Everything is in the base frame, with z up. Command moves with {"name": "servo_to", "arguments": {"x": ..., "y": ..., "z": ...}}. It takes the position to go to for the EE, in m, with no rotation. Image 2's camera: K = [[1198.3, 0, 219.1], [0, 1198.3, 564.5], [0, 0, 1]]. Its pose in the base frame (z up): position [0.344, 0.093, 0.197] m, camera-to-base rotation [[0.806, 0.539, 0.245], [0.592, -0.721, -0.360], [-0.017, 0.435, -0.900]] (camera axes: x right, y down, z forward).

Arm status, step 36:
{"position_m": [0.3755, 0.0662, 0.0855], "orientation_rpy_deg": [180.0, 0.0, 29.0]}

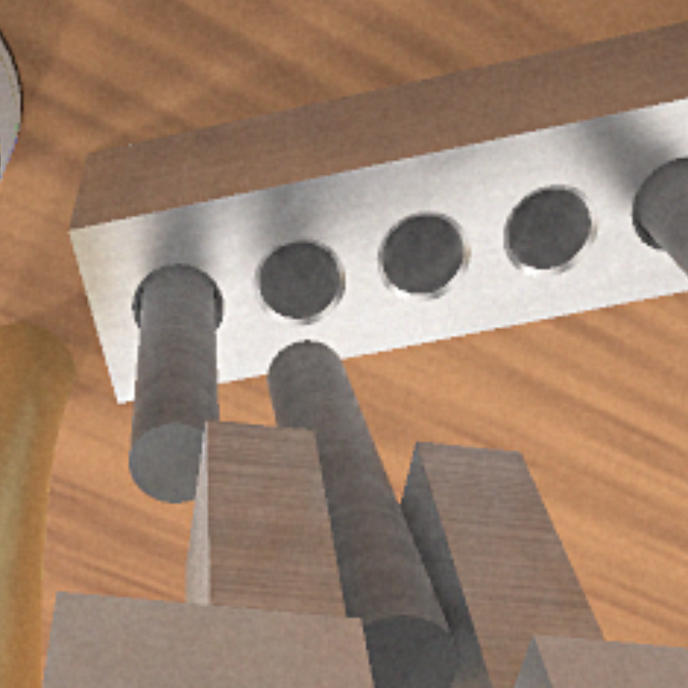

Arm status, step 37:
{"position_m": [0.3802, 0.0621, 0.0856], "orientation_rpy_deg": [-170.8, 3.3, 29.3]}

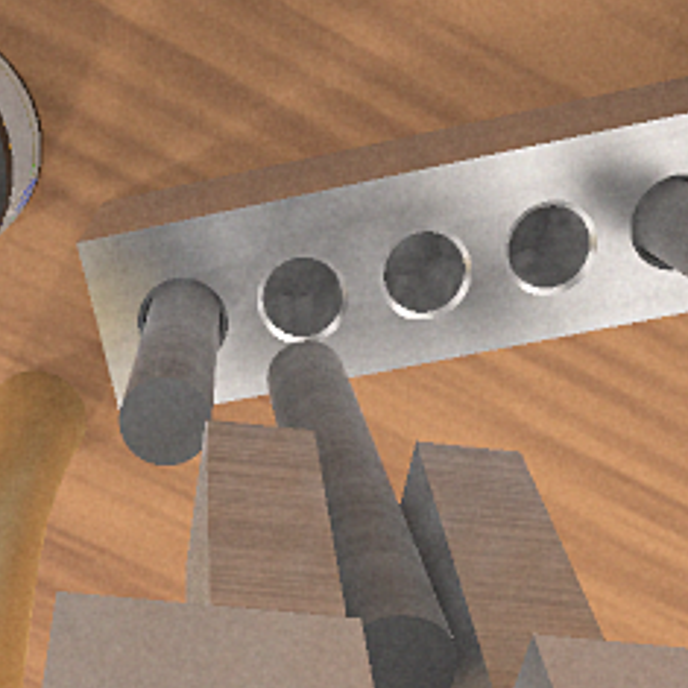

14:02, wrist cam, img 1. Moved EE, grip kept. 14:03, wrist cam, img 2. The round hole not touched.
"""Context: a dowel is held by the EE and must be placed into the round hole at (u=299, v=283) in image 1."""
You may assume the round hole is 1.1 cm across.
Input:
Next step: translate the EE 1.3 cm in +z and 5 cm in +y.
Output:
{"name": "servo_to", "arguments": {"x": 0.3802, "y": 0.1121, "z": 0.0986}}
